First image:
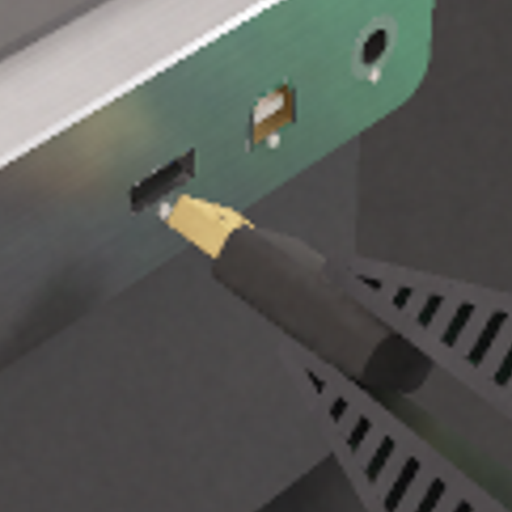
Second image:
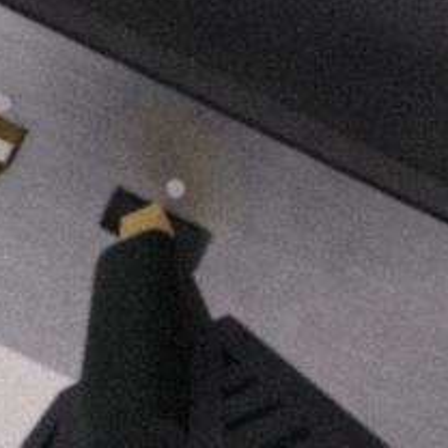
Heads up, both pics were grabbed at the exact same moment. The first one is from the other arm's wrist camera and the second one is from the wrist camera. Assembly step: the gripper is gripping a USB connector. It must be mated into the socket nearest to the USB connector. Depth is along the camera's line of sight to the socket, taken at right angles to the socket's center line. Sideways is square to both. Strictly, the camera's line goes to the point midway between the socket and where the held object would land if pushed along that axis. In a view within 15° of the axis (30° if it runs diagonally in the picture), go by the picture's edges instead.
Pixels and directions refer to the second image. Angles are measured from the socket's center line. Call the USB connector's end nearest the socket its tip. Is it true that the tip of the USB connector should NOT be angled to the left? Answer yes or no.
yes
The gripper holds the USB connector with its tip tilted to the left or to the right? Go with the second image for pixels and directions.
The tip is tilted to the left.
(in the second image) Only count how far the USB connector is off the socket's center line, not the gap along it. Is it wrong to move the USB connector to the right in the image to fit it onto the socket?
Yes
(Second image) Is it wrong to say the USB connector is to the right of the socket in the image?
No
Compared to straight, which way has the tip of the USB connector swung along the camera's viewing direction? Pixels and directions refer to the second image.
Toward the camera
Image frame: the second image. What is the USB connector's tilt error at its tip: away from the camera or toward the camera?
The tip is off by 3° toward the camera.
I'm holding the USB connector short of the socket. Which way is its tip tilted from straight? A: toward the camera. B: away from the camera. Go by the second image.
A
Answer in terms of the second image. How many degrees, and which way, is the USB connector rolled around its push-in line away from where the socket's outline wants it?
41° clockwise.
